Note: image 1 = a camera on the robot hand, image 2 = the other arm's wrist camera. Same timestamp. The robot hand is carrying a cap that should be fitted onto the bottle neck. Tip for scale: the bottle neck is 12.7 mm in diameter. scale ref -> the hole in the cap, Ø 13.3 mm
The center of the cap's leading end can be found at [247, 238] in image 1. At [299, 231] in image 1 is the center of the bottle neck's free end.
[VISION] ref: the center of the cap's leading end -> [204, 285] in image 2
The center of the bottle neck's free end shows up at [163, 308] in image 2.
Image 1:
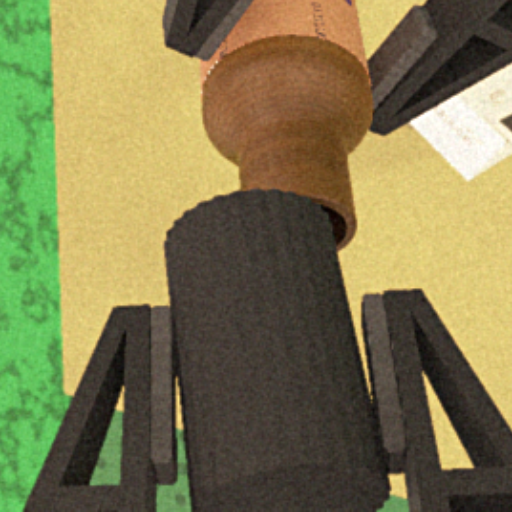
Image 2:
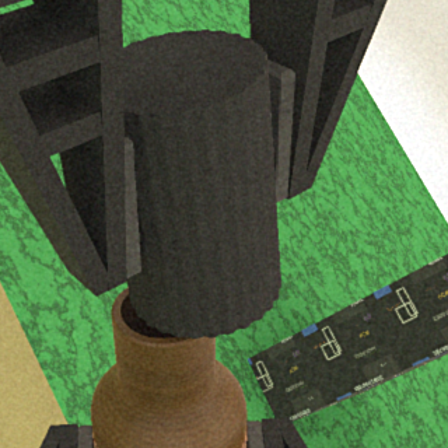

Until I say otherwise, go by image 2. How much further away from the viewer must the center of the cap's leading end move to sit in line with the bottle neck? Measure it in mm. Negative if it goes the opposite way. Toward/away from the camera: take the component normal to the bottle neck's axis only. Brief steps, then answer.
Image 2: leading end at [204, 285], bottle neck at [163, 308]
Image 1: leading end at [247, 238], bottle neck at [299, 231]
Let g be the gap along the axis, d the offset away from image 2's camera, and s the offset to the right in image 2
s ≈ 5.0 mm
In image 2 it looks 2.6 mm out along the axis: 0.75 g + 0.66 d - 0.02 s = 2.6
In image 1 it looks -5.8 mm across the axis (right is positive): -0.65 d - 0.76 s = -5.8
Solving: g = 0.9 mm, d = 3.1 mm
Answer: -3.1
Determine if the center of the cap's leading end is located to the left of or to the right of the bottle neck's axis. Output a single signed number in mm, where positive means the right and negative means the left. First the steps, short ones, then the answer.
Leading end at [204, 285], bottle neck at [163, 308]
Gap along the axis ≈ 1.0 mm
Pushed straight on, it lands at [204, 291]
Its miss has a component of 41.6 px to the right
Scale that way ≈ 8.26 px/mm
Offset = 41.6 / 8.26 = 5.0 mm
Answer: 5.0
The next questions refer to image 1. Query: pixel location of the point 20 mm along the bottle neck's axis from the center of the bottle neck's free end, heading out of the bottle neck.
[317, 399]
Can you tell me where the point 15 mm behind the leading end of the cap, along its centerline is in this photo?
[268, 364]
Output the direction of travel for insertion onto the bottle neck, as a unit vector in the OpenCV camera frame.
[0.00, -0.70, 0.71]
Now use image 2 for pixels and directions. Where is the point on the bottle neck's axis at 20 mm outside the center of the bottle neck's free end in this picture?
[156, 167]
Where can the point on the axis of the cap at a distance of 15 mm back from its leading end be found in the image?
[190, 183]
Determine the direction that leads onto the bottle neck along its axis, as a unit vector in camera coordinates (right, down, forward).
[0.09, 0.80, 0.59]
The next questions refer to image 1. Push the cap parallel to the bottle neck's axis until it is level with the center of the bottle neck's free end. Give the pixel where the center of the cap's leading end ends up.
[246, 230]
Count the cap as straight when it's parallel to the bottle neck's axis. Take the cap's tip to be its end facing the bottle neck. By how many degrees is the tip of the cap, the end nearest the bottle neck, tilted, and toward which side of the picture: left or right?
5° to the left
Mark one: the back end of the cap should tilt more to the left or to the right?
left
